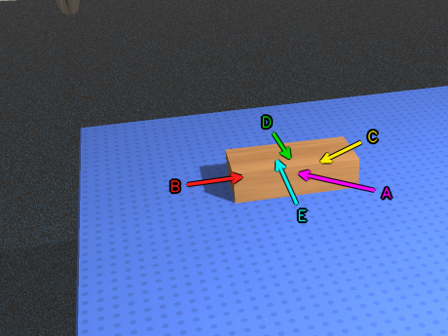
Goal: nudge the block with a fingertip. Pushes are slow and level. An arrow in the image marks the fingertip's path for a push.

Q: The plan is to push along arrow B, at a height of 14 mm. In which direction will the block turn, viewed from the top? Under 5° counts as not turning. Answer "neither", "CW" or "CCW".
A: neither
